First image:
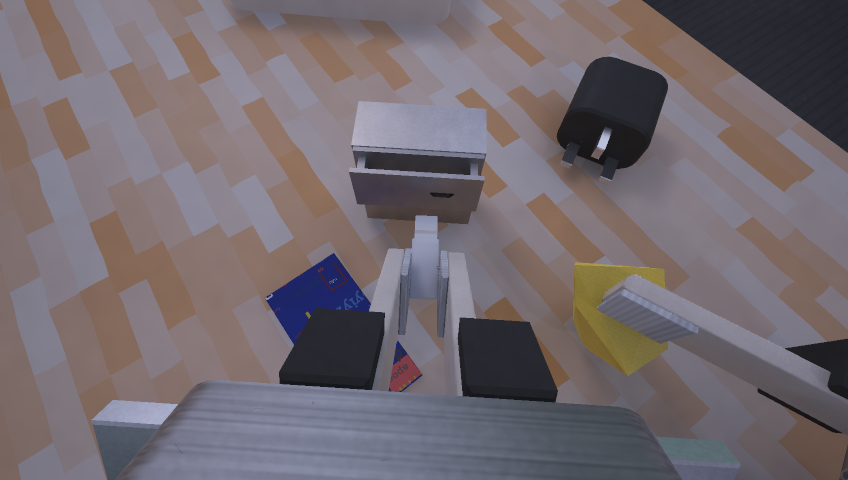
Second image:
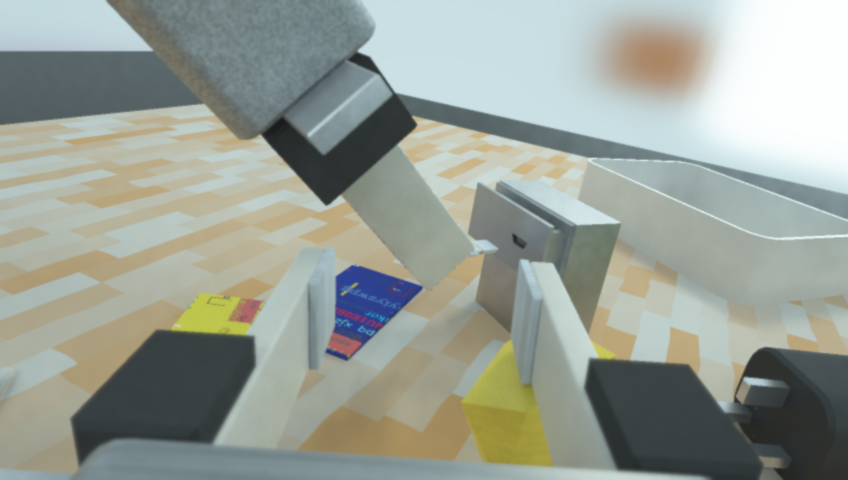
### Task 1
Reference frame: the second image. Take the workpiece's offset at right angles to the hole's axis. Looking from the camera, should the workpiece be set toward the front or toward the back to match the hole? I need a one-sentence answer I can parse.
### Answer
It should be set toward the front.
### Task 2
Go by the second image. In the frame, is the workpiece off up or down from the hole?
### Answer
down
